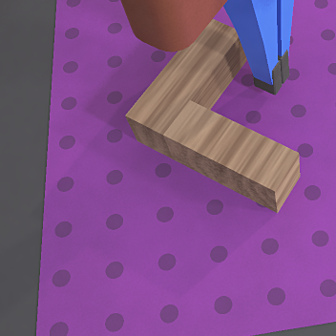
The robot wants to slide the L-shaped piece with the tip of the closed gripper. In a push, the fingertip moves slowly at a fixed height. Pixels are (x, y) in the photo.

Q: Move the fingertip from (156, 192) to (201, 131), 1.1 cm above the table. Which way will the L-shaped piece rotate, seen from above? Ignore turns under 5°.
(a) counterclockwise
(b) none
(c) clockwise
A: b
